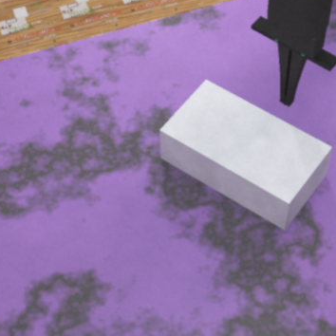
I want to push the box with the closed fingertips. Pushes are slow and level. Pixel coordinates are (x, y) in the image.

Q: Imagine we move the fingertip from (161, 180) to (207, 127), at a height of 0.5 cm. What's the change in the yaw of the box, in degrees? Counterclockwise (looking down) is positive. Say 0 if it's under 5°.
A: -35
